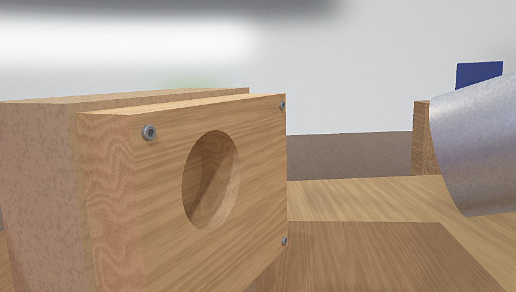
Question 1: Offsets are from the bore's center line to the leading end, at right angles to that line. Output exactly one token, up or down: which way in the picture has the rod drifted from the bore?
up
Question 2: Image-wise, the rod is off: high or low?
High
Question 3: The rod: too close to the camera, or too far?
Too close
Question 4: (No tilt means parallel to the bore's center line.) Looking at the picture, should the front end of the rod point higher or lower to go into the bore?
higher
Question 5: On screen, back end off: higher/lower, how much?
Higher, 17°
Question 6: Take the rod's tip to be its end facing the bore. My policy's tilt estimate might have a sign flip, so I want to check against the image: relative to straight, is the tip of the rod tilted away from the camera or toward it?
The tip is tilted away from the camera.
